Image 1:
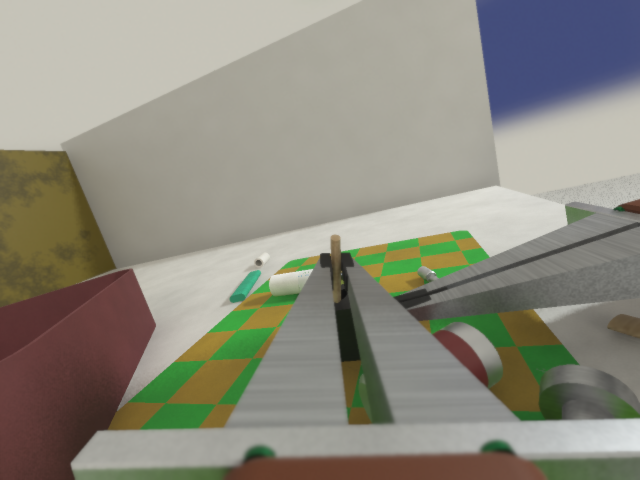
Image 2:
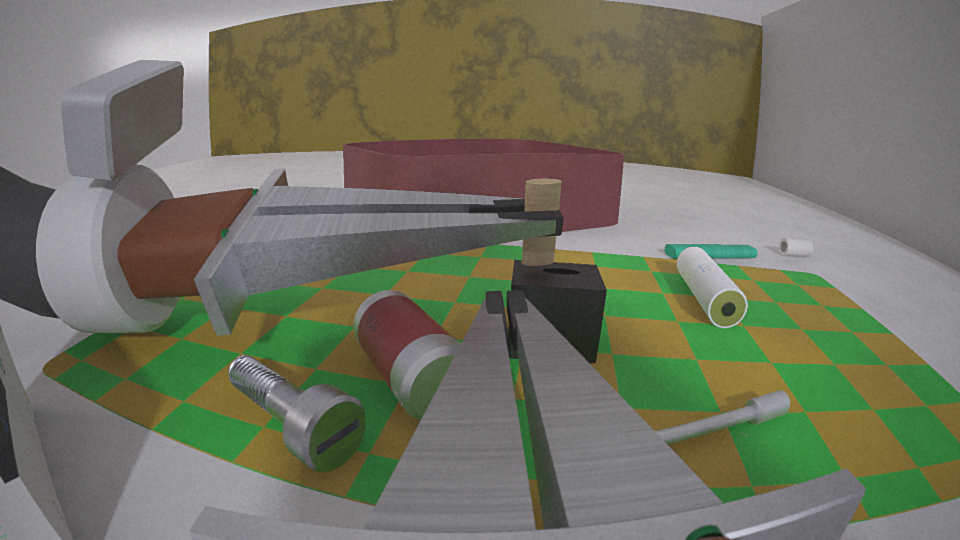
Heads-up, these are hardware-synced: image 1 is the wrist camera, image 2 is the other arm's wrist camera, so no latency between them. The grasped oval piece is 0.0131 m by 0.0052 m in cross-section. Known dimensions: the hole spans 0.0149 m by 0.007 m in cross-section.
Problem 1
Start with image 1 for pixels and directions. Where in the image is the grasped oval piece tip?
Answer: (336, 297)
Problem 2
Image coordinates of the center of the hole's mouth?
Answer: (341, 294)
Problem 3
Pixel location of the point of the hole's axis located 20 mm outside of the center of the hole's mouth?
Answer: (333, 262)
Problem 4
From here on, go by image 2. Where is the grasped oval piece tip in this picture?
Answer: (537, 262)
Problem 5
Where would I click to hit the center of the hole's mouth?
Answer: (561, 271)
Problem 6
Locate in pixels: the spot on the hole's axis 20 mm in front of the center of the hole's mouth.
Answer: (565, 221)
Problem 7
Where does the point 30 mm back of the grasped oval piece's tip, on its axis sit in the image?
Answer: (543, 191)
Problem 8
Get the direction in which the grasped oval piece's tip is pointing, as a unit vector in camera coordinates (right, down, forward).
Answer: [0.00, 0.83, 0.55]
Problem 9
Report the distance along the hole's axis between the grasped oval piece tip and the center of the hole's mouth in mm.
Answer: 3.0 mm
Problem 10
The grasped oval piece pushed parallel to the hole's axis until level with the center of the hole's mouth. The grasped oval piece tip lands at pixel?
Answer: (537, 269)
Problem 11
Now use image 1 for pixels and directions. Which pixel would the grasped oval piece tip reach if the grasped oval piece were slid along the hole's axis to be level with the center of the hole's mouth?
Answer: (337, 302)
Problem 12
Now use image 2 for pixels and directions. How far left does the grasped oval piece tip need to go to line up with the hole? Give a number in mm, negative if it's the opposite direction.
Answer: -9.5
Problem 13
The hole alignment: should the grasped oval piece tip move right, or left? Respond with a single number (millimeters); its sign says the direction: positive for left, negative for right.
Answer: -9.5
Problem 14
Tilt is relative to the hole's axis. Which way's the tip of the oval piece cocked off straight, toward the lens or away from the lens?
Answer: Away
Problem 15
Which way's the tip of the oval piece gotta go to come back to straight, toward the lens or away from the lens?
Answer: Toward
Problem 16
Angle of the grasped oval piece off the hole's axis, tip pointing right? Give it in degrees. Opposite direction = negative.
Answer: -1
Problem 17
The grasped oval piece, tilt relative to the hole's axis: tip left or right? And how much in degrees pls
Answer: Left, 1 degree
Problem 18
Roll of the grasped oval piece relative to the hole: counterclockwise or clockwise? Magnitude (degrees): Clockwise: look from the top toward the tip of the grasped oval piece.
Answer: Counterclockwise, 13 degrees
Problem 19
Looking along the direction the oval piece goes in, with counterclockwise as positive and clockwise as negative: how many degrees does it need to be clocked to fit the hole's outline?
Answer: -13°
